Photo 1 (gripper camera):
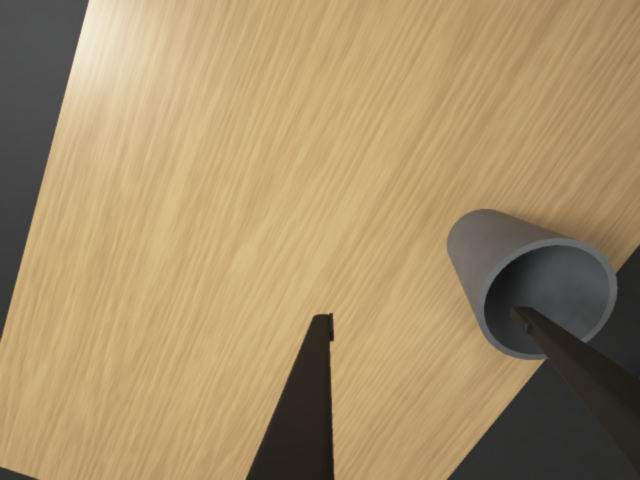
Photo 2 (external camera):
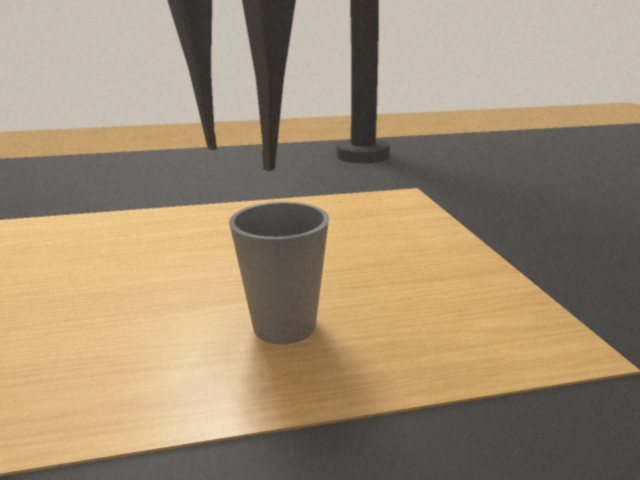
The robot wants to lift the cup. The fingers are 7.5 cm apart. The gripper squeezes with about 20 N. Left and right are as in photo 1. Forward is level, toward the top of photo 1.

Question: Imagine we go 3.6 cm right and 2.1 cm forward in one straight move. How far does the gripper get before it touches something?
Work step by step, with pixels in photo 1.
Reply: Path of the gripper's tip: (421, 314) to (514, 270)
Height above the table: 11.3 cm to 11.3 cm
Nothing is in the way.
Answer: All the way
